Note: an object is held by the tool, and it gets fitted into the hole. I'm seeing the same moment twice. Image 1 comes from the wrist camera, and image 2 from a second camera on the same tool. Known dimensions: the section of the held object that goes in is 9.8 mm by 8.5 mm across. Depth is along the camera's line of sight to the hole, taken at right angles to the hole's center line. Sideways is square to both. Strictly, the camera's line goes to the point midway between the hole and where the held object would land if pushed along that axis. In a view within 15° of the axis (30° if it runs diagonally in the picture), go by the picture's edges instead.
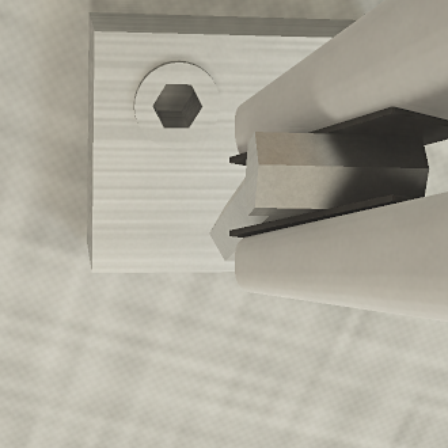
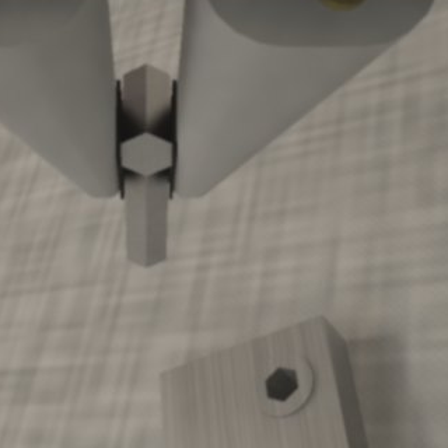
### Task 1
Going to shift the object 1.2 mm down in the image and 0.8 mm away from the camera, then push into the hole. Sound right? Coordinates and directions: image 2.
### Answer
No. Tilt the object's rear end 29 deg down in the image and 17 deg away from the camera, pivoting on its tip. Then make that move, and slide it straight in.
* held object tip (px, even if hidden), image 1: (240, 234)
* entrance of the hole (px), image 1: (177, 106)
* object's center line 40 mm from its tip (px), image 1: (291, 177)
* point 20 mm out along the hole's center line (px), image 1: (192, 138)
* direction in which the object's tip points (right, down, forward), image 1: [-0.10, 0.00, 0.99]
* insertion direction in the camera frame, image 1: [-0.15, -0.55, 0.82]
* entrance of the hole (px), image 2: (281, 384)
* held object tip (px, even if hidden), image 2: (146, 252)
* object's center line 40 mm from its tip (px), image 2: (146, 106)
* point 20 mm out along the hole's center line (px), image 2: (246, 352)
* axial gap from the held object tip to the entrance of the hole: 68.9 mm
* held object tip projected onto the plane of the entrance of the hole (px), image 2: (286, 382)
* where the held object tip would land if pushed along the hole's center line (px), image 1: (178, 99)
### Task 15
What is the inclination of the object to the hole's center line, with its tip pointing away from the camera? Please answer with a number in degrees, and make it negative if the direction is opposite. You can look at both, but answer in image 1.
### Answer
31
